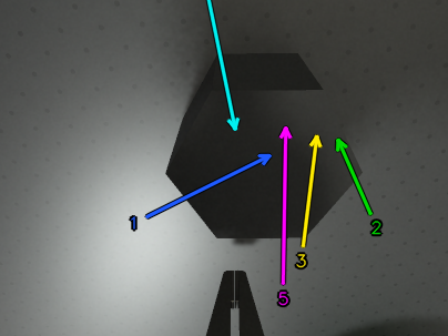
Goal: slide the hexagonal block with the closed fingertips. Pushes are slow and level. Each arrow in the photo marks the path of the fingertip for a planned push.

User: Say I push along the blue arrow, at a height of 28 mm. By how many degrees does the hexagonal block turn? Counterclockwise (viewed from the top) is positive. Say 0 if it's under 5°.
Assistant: 0
